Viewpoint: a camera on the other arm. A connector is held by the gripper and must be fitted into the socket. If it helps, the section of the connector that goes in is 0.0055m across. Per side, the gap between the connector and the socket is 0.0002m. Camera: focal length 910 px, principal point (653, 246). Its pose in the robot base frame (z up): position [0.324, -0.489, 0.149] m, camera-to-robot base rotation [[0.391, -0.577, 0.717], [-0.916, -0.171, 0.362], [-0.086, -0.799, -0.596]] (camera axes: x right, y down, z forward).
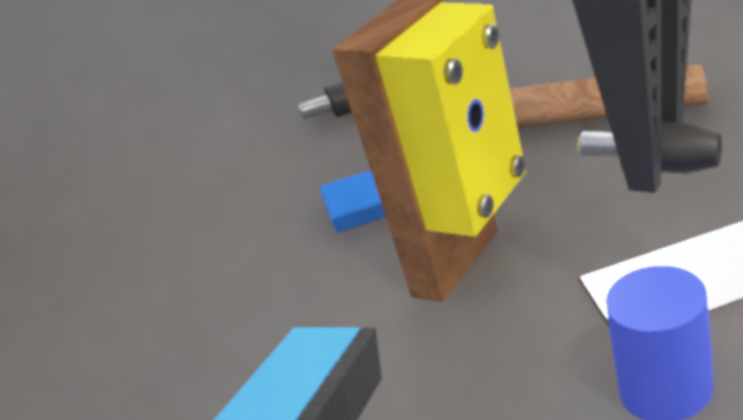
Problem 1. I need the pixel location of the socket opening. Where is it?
(475, 115)
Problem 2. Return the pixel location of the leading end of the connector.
(579, 143)
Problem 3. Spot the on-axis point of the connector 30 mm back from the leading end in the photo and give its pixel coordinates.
(707, 149)
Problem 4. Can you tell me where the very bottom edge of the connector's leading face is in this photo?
(579, 151)
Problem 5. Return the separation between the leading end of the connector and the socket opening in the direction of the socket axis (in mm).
25.1 mm
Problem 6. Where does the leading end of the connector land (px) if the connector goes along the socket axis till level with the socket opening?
(482, 134)
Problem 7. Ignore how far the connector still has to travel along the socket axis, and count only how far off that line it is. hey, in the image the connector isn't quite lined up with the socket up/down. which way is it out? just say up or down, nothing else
down
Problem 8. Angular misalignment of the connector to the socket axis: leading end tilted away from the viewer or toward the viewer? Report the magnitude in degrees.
Toward, 5 degrees
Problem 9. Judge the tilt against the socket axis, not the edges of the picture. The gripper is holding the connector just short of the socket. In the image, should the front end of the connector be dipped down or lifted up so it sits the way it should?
up
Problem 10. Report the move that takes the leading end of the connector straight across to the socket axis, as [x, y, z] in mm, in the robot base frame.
[-1.3, -0.1, 5.8]
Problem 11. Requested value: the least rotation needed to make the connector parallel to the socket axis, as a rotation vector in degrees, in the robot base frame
[-1, 0, -6]
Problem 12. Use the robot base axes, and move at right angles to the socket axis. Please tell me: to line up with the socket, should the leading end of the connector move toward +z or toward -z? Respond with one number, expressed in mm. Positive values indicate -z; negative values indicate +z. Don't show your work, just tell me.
-5.8
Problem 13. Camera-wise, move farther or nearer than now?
Nearer
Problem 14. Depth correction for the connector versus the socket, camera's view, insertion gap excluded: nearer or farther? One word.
nearer
